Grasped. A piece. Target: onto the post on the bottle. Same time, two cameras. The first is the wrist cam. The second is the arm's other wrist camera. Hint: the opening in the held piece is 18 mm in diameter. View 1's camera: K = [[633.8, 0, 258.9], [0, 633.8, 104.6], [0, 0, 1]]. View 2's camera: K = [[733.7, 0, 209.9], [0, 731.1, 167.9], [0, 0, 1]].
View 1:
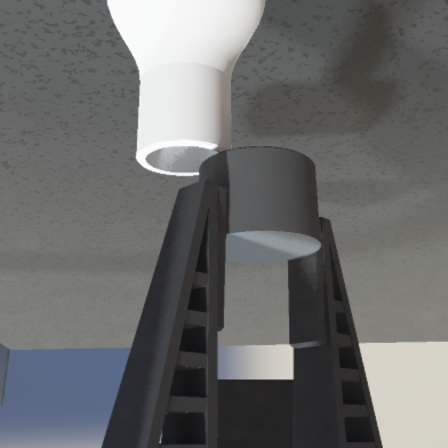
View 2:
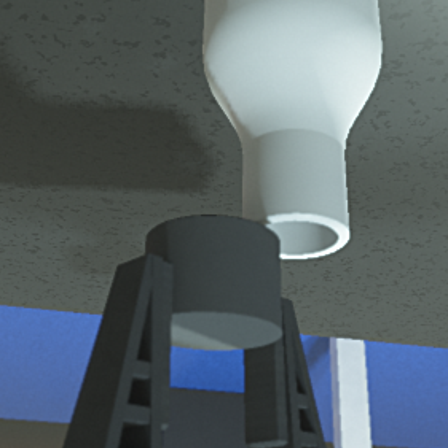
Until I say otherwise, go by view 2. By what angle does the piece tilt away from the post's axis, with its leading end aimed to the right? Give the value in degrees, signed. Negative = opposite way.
-0.5
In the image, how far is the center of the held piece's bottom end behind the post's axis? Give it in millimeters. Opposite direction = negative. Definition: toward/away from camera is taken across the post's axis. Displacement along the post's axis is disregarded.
-2
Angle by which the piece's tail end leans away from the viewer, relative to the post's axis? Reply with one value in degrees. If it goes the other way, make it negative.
1.5
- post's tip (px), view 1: (184, 160)
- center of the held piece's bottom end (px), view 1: (257, 168)
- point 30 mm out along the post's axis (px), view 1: (181, 341)
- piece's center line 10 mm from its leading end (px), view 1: (258, 223)
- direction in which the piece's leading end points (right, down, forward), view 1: [-0.03, -0.89, 0.46]
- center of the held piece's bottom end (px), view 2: (213, 241)
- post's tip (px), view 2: (295, 238)
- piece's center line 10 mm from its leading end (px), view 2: (211, 304)
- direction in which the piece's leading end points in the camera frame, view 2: [0.03, -0.89, 0.46]
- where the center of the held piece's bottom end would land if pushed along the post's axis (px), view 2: (213, 232)
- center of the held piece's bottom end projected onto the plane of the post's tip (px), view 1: (256, 160)
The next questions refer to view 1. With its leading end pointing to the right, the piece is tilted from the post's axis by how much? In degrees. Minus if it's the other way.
0.6
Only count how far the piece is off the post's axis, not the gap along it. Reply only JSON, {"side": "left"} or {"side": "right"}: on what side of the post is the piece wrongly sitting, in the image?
{"side": "right"}
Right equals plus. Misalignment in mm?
13 mm
